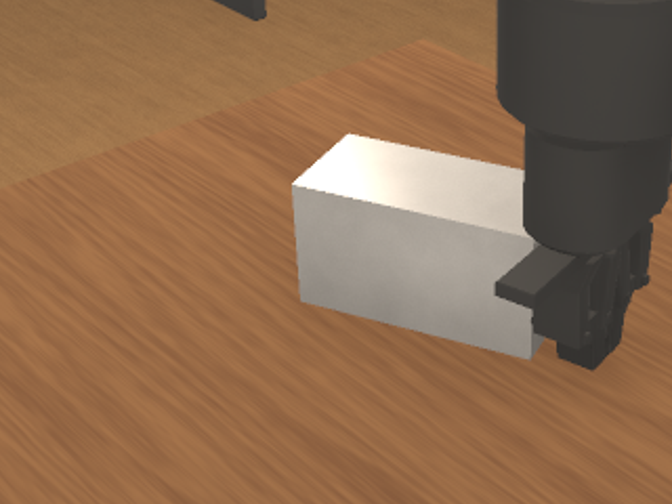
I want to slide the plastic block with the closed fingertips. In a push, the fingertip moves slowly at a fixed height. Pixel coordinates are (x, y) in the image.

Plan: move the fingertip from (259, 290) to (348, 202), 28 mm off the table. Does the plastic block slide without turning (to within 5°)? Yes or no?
No
